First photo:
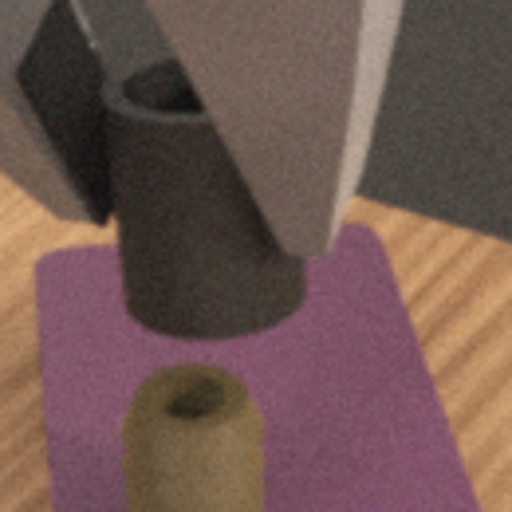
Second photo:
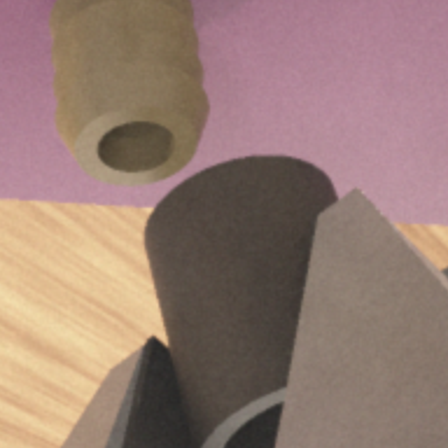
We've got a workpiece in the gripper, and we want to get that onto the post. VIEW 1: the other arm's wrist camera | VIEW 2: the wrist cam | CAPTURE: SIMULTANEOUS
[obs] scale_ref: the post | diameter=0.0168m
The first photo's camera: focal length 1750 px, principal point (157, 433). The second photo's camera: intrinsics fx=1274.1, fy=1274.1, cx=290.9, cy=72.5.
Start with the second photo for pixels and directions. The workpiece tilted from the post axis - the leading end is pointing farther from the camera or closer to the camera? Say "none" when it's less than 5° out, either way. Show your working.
If it were straight, the workpiece would be seen about 54° from end-on
It's seen about 55° from end-on
Its back end leans 55 - 54 = 1° farther from the camera, so its leading end points closer to the camera
So: none
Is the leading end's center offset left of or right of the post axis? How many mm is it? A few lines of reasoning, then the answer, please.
Leading end at (240, 218), post at (136, 147)
Gap along the axis ≈ 5.3 mm
Pushed straight on, it lands at (233, 181)
Its miss has a component of 91.3 px right
Scale that way ≈ 9.2 px/mm
Offset = 91.3 / 9.2 = 9.9 mm
So: right, 9.9 mm
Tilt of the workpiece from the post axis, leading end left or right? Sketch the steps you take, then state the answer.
Leading end at (240, 218)
10 mm back along its center line: (263, 293)
If it were straight, that would be at (254, 295)
The difference has a component of 10.1 px right
At about 9.63 px/mm, that's 10.1 / 9.63 = 1.0 mm
Its back end leans asin(1.0 / 10) = 6° that way, so its leading end points left
So: left
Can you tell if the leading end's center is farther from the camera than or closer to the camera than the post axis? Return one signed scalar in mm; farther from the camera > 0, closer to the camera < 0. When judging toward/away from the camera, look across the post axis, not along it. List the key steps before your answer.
The second photo: leading end at (240, 218), post at (136, 147)
The first photo: leading end at (215, 296), post at (190, 396)
Let g be the gap along the axis, d the offset away from the second photo's camera, and s the offset to the right in the second photo
s ≈ 9.9 mm
In the second photo it looks 9.1 mm out along the axis: 0.77 g + 0.64 d - 0.03 s = 9.1
In the first photo it looks 3.4 mm across the axis (right is positive): 0.91 d - 0.42 s = 3.4
Solving: g = 5.3 mm, d = 8.3 mm
So: +8.3
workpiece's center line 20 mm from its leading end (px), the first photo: (203, 139)
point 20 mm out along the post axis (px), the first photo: (184, 248)
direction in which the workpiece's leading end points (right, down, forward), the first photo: [0.09, 0.84, 0.54]
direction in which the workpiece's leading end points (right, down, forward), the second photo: [-0.27, -0.71, 0.65]
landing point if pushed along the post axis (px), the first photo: (216, 332)
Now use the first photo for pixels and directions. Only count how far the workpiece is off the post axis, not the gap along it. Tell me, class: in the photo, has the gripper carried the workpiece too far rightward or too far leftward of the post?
It has carried it too far rightward.
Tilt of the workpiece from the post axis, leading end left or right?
right
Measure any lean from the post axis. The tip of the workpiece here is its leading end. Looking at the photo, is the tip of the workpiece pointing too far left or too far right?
It's pointing too far right.
